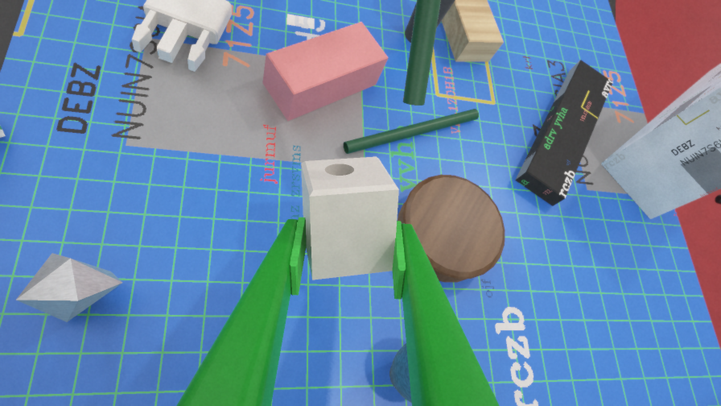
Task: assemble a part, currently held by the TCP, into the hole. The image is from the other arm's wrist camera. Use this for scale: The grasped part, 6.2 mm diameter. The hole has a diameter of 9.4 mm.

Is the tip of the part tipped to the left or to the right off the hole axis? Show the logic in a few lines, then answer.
Tip at (413, 102)
20 mm back along its center line: (424, 28)
If it were straight, that would be at (419, 28)
The difference has a component of 5.9 px to the right
At about 3.78 px/mm, that's 5.9 / 3.78 = 1.6 mm
Its tail end leans asin(1.6 / 20) = 5° that way, so its tip points to the left
Final answer: left
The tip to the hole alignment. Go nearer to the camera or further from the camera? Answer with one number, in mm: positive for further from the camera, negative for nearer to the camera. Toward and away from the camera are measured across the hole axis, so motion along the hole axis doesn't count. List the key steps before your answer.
Tip at (413, 102), hole at (339, 169)
Gap along the axis ≈ 23.5 mm
Pushed straight in, it lands at (407, 178)
Its miss has a component of 6.4 px nearer to the camera
Scale that way ≈ 1.3 px/mm
Offset = 6.4 / 1.3 = 4.9 mm
Final answer: +4.9
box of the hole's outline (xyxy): [324, 163, 354, 175]
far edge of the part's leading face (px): (412, 100)
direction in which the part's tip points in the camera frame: [-0.10, 0.90, 0.42]
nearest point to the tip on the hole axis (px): (339, 96)
